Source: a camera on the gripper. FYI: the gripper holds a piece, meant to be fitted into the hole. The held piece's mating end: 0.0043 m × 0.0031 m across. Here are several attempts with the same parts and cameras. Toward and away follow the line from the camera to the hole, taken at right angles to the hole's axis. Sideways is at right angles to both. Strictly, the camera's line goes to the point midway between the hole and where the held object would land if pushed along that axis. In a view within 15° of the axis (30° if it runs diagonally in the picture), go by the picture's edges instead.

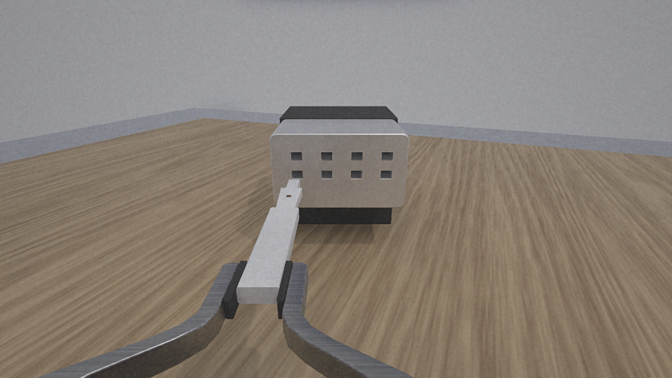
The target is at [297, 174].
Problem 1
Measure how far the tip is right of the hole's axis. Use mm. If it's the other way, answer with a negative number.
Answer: 0.0
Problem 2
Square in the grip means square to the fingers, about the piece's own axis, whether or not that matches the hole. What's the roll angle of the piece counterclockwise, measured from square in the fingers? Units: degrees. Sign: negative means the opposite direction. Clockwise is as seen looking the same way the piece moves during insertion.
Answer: 0
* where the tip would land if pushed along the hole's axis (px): [297, 174]
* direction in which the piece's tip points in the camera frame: [0.00, -0.37, 0.93]

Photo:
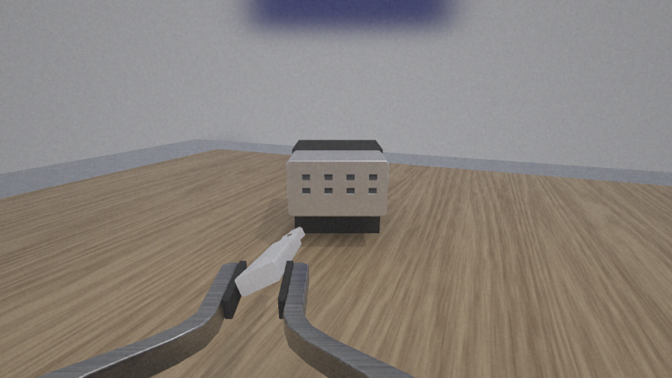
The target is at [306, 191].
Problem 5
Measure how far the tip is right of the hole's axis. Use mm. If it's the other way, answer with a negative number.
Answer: 1.1
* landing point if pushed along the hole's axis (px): [308, 191]
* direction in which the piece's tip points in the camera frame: [0.01, -0.02, 1.00]

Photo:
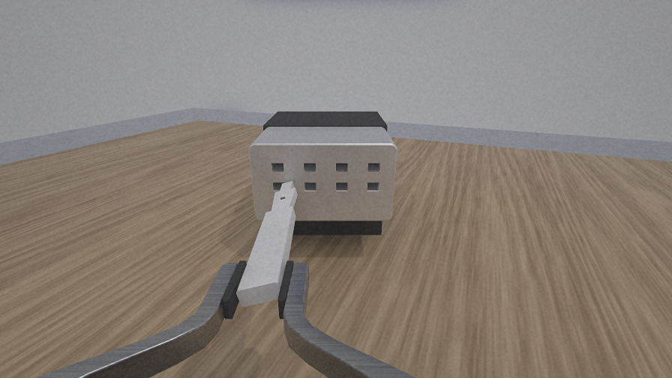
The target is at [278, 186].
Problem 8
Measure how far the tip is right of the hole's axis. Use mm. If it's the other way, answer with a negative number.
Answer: 3.4
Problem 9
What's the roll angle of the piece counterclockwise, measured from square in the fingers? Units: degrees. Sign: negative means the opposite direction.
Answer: 14
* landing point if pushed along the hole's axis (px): [288, 184]
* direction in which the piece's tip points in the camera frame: [-0.04, -0.35, 0.94]

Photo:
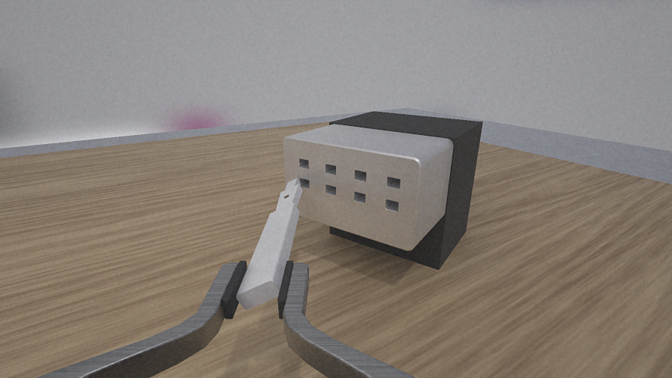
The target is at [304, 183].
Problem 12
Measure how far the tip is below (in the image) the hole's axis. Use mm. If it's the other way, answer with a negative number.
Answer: -1.7
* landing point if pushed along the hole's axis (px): [296, 182]
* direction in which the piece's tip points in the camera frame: [0.00, -0.37, 0.93]

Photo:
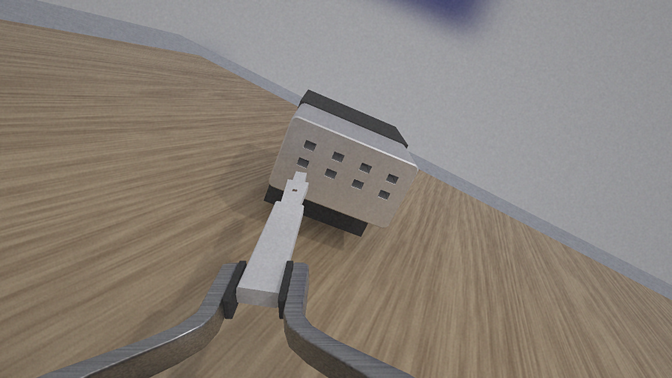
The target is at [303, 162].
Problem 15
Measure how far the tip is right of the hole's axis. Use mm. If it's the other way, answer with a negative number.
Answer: 0.8
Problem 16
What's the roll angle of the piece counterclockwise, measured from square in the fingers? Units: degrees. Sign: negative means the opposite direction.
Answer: -9
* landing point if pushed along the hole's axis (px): [303, 166]
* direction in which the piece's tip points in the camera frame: [0.04, -0.42, 0.91]
